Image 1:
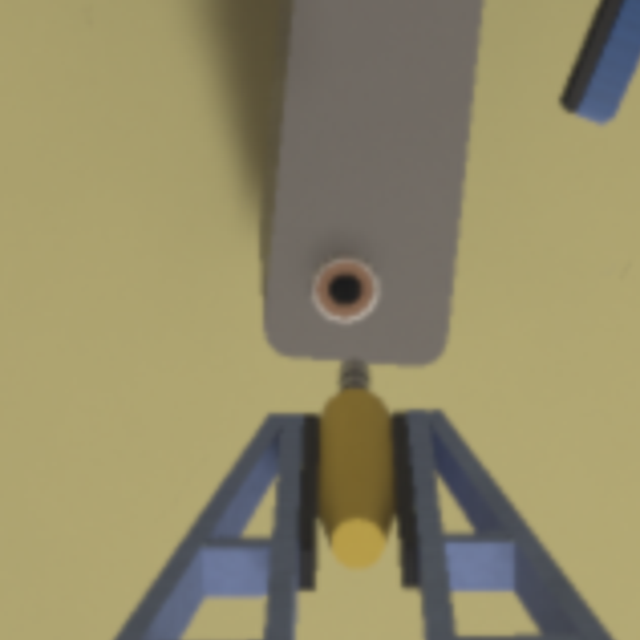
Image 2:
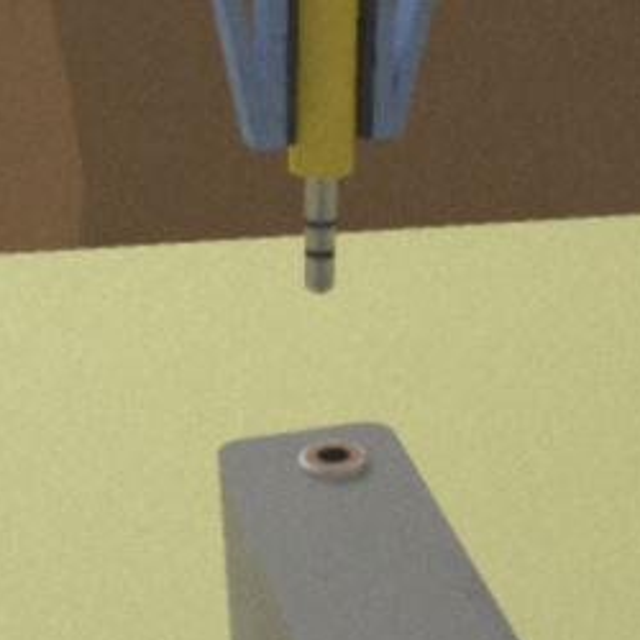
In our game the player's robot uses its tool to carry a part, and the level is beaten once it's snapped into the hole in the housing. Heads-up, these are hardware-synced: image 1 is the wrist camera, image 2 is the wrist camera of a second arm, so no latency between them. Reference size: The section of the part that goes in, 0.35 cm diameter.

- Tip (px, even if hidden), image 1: (354, 372)
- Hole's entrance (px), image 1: (345, 289)
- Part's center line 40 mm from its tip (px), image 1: (357, 535)
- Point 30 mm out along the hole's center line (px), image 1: (362, 370)
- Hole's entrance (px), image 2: (333, 455)
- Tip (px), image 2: (319, 290)
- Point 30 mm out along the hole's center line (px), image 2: (325, 213)
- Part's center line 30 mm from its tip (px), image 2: (322, 19)
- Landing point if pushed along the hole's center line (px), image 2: (324, 441)
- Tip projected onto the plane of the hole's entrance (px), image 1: (343, 319)

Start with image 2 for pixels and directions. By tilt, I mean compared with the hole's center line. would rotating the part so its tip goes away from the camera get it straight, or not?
yes

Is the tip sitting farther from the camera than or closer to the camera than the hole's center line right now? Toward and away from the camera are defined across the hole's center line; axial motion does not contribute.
Farther

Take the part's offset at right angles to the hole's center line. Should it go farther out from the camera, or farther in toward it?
Farther in toward the camera, 3.5 mm.

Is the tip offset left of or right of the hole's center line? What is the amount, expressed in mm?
Left, 1.0 mm

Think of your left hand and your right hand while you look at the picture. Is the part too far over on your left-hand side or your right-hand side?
It's too far over on the left-hand side.

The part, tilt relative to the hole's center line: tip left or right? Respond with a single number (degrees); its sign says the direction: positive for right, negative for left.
-2.5

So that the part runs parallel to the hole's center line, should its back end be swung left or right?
Left

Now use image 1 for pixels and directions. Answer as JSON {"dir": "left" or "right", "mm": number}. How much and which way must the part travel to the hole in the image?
{"dir": "right", "mm": 0.9}
